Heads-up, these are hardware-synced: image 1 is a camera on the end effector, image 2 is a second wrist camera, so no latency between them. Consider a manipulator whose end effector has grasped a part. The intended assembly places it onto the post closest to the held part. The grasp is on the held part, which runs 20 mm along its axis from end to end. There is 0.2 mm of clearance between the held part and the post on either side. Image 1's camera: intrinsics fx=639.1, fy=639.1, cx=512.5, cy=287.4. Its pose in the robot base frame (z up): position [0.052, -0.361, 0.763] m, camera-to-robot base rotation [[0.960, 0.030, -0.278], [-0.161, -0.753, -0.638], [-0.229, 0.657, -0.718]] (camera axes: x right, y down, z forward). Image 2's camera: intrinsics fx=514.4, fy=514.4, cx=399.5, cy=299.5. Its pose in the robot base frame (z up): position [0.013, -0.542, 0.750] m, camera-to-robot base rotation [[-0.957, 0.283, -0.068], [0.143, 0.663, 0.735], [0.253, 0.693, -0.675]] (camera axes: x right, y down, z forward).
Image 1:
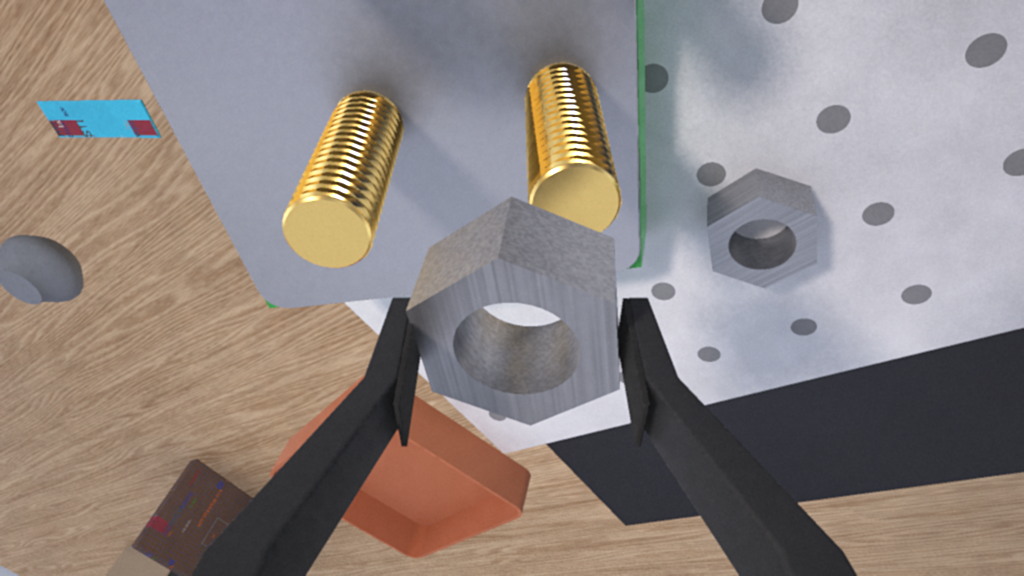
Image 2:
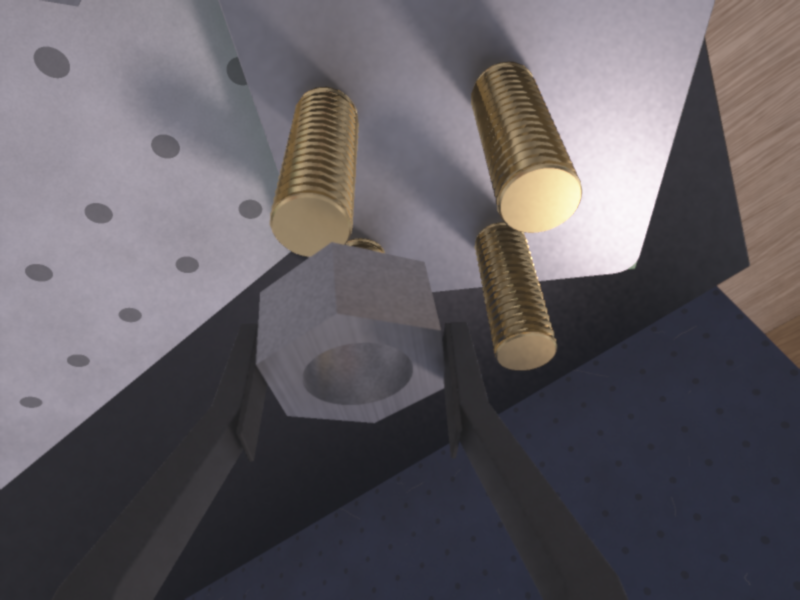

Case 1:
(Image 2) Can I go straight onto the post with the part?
No. Swing the part's tail end 6.5° left, pivoting on its leading end. Shift the part 12.6 mm left and 2.3 mm away from the camera. Then push it straight on.
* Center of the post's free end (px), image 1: (575, 205)
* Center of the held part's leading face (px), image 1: (526, 284)
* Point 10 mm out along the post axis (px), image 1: (578, 228)
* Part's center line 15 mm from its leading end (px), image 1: (518, 332)
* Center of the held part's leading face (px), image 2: (351, 306)
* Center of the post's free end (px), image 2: (311, 228)
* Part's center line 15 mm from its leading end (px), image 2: (356, 356)
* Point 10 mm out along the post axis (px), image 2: (307, 252)
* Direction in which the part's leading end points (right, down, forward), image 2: [-0.14, -0.74, 0.65]
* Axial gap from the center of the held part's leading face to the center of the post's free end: 30.4 mm
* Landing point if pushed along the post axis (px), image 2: (355, 227)
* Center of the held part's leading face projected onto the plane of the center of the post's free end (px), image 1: (524, 206)
